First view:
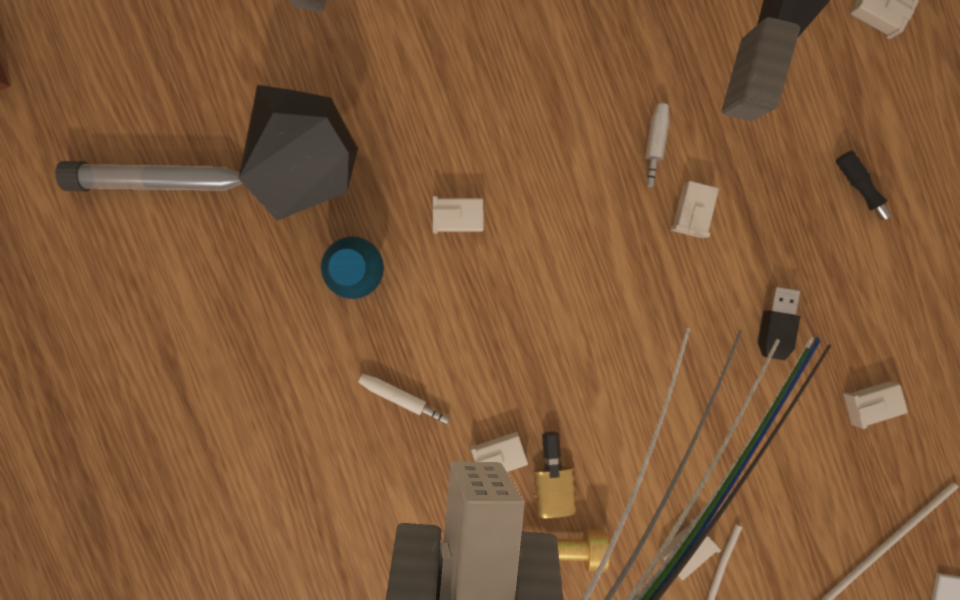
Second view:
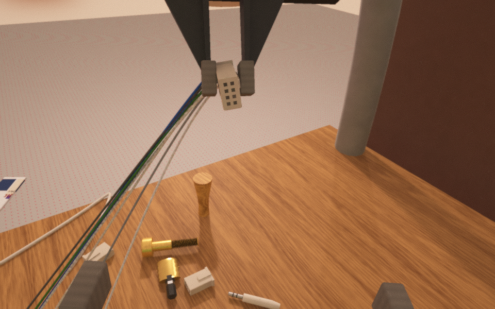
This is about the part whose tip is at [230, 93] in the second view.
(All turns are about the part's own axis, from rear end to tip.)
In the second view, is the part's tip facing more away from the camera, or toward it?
Toward

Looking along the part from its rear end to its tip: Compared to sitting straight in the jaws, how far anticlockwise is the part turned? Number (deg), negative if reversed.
-10

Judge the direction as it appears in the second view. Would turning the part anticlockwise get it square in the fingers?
No
